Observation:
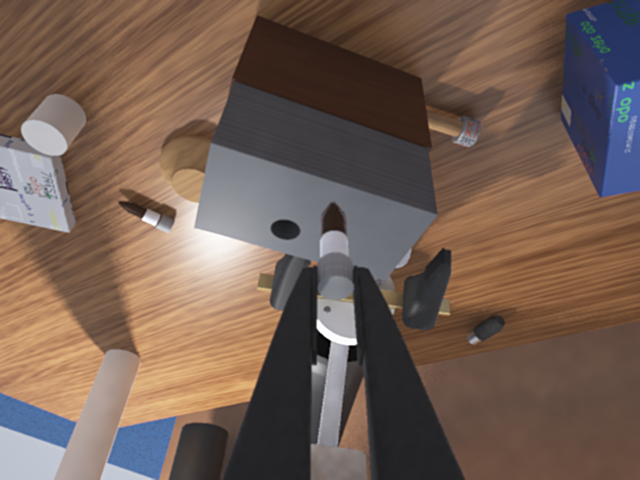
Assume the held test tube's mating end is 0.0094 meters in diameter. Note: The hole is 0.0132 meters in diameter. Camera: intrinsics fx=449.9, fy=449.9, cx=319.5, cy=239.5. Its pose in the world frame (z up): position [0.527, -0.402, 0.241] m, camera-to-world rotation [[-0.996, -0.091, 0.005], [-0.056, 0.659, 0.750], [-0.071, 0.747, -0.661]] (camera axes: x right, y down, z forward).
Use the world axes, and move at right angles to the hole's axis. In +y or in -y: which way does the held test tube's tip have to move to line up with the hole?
+y

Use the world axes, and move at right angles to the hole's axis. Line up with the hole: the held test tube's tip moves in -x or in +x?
+x

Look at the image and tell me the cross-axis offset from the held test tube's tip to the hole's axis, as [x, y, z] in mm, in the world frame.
[19.2, 25.2, 0.0]

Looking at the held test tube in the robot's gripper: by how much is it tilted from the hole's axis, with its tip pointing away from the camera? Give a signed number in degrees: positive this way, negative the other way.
6

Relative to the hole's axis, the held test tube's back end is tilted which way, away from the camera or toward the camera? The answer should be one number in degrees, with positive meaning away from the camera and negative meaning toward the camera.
-6

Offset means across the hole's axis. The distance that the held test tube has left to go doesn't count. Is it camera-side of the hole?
Yes.

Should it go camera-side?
No.

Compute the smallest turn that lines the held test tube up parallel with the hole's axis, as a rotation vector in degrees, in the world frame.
[-5, 4, 0]

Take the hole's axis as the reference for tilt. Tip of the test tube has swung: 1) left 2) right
1

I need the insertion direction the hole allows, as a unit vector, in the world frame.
[0.00, 0.00, -1.00]

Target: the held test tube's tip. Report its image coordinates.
[332, 203]

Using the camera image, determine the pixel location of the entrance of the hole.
[285, 229]

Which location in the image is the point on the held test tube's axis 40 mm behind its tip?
[335, 281]

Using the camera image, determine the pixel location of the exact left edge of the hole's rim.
[270, 228]

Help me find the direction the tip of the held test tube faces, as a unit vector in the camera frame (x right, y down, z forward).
[0.00, -0.69, 0.73]

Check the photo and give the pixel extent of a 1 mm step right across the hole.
2.3

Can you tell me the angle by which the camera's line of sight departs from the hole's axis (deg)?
48°

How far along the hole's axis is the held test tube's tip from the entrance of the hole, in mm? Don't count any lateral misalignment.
7.2 mm

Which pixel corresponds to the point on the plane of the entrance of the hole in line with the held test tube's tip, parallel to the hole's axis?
[333, 191]

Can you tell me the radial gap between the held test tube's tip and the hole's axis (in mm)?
31.7 mm
